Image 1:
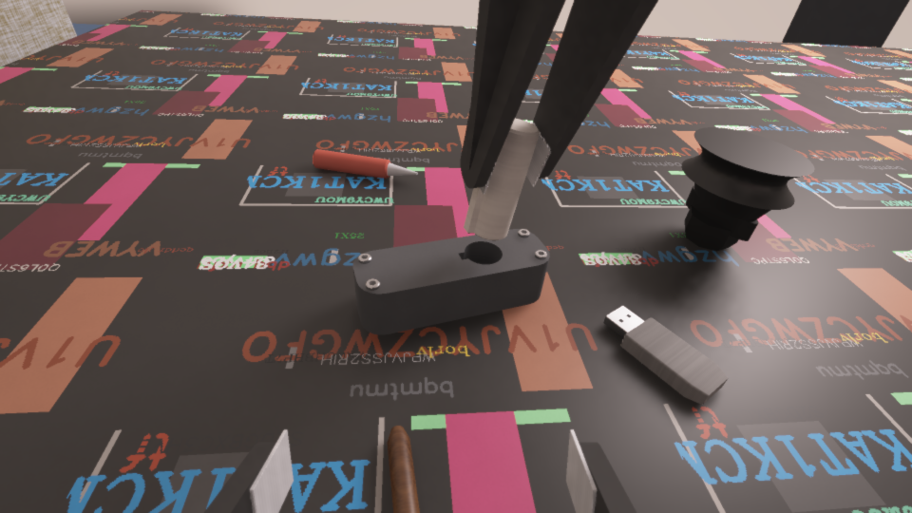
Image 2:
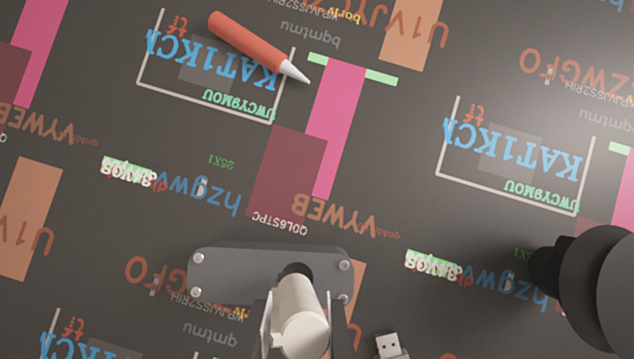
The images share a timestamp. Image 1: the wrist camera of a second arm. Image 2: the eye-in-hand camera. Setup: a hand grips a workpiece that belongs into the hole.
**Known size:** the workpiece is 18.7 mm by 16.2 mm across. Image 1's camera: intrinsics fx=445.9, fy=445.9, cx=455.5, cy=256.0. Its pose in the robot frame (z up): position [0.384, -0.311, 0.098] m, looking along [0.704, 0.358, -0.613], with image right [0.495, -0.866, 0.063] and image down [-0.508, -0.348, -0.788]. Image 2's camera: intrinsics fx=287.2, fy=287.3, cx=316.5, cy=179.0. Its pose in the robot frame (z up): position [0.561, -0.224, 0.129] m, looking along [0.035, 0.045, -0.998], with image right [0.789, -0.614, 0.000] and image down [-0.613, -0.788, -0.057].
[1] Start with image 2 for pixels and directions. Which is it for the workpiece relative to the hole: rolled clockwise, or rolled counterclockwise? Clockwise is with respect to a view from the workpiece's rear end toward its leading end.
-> counterclockwise
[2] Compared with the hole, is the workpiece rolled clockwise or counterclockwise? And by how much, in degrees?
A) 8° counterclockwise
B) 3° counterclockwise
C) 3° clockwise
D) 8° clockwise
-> B
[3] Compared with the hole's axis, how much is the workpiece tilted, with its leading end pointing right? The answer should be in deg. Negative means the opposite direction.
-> -8
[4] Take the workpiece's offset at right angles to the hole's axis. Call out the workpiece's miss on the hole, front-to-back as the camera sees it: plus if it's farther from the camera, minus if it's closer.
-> +1.8 mm
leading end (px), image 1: [487, 230]
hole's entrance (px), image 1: [483, 252]
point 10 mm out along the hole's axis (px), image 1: [485, 233]
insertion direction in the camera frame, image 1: [-0.06, 0.79, 0.61]
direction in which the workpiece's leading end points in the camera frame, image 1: [-0.20, 0.80, 0.56]
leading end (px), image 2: [294, 290]
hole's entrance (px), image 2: [296, 278]
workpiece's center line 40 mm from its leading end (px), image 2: [303, 331]
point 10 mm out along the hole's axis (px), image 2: [295, 284]
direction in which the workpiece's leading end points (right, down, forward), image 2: [-0.15, 0.05, 0.99]
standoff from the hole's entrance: 12.7 mm
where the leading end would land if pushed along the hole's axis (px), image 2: [296, 282]
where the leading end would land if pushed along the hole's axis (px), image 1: [484, 255]
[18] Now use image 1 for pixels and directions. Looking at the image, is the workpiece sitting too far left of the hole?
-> No
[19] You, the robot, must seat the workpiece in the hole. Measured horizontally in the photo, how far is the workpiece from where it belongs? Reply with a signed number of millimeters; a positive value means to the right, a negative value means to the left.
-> +0.7 mm
